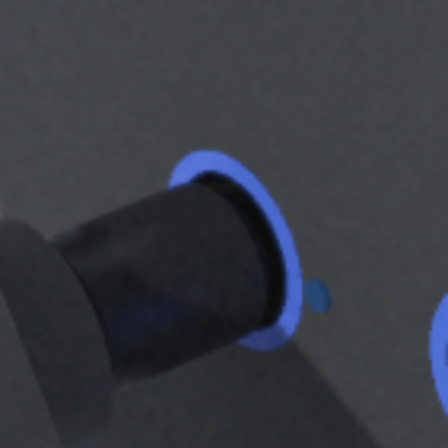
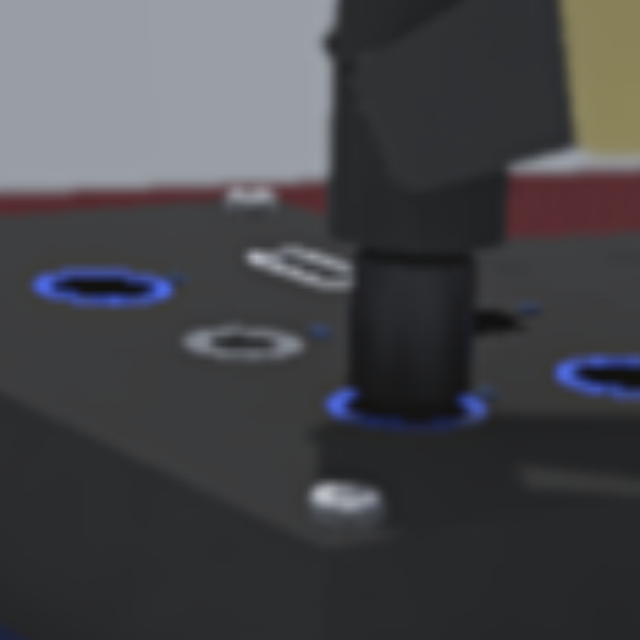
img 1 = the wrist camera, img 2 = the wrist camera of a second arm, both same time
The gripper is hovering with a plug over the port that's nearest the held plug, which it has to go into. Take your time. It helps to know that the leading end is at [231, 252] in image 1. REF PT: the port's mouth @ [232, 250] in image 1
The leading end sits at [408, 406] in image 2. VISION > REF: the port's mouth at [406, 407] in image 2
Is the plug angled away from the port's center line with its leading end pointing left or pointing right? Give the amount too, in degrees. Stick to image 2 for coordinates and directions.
0°
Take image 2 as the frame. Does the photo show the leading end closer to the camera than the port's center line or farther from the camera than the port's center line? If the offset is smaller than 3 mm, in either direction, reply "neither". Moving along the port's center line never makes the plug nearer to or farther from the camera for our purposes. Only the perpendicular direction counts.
neither
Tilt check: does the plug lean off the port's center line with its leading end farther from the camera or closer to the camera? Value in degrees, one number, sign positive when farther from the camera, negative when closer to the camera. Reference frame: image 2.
0
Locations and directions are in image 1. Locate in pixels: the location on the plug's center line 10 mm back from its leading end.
[95, 309]
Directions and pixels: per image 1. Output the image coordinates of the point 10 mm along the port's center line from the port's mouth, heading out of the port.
[96, 308]
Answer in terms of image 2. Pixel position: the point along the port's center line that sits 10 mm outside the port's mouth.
[412, 286]
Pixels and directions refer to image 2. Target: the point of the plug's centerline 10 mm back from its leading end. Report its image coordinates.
[413, 284]
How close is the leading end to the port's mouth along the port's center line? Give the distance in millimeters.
0 mm
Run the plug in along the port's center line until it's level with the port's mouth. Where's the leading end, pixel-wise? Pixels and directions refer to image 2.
[407, 407]
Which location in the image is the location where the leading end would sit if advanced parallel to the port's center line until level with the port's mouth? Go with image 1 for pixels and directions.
[233, 251]
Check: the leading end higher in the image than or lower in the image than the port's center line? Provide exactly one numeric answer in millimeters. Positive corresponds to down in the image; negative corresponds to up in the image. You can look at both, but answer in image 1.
0
